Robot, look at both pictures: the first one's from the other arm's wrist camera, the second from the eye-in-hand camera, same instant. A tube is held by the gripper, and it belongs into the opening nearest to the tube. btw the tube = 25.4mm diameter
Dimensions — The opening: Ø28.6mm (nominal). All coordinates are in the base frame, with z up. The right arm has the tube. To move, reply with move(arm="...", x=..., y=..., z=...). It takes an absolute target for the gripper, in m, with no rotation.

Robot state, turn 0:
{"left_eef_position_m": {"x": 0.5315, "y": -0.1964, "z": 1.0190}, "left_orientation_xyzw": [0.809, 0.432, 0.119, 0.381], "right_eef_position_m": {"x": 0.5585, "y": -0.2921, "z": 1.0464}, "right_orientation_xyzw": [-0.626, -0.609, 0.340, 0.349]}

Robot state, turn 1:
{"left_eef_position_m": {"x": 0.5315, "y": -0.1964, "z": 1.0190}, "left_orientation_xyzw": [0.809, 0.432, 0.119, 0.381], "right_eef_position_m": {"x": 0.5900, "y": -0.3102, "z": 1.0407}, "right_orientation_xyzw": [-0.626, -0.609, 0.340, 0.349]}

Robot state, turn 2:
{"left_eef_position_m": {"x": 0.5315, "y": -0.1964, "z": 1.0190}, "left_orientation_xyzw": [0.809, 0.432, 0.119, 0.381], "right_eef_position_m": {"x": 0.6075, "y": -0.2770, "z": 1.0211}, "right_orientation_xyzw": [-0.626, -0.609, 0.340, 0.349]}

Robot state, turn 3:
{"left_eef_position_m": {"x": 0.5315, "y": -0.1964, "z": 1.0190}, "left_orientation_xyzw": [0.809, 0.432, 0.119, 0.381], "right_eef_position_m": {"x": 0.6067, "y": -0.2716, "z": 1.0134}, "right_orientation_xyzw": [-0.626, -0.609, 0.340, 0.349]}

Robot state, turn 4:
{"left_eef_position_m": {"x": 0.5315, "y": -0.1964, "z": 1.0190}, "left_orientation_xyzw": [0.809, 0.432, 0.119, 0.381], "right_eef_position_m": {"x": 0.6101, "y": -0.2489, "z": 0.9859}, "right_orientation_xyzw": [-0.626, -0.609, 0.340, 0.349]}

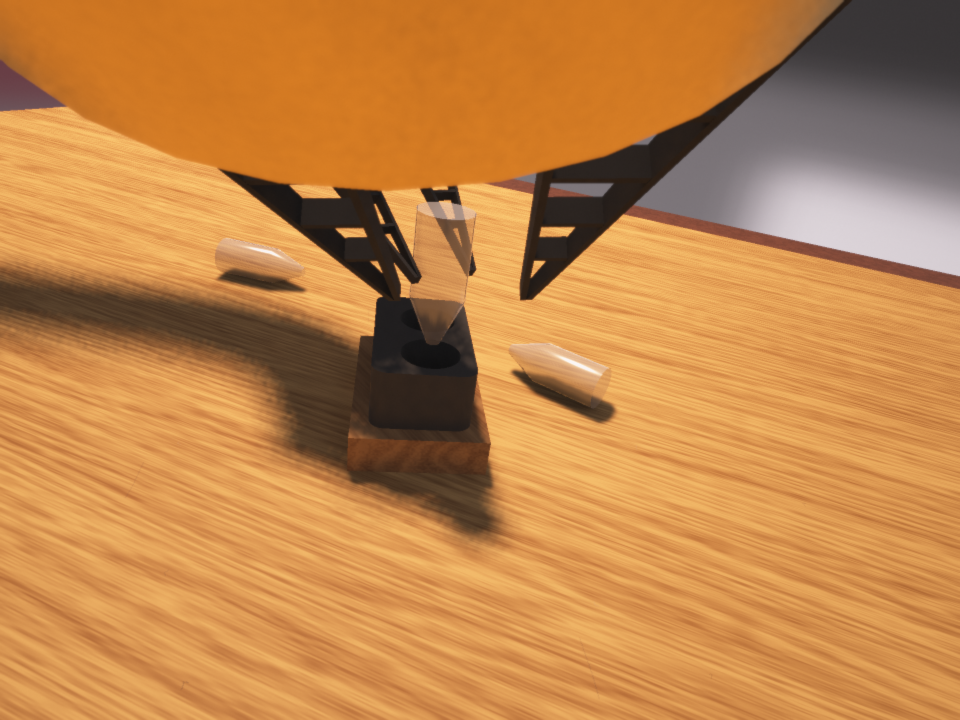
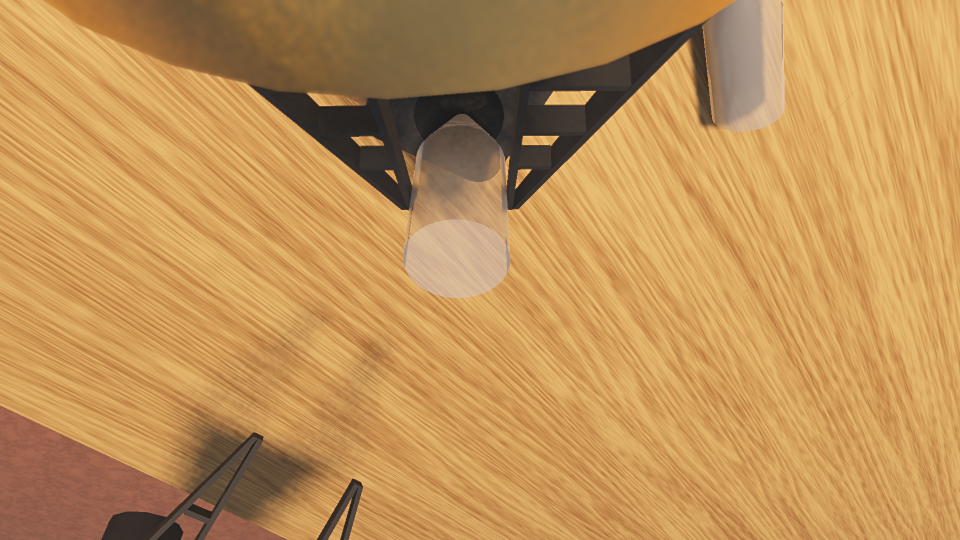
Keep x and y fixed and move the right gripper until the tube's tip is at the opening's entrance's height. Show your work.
Now at {"x": 0.6101, "y": -0.2489, "z": 0.9859}
Move by {"x": 0.0000, "y": 0.0000, "z": -0.0055}
x: 0.6101 + 0.0000 = 0.6101
y: -0.2489 + 0.0000 = -0.2489
z: 0.9859 - 0.0055 = 0.9804
So: move(arm="right", x=0.6101, y=-0.2489, z=0.9804)

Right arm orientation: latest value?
[-0.626, -0.609, 0.340, 0.349]

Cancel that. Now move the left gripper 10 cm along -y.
move(arm="left", x=0.5315, y=-0.2964, z=1.0190)
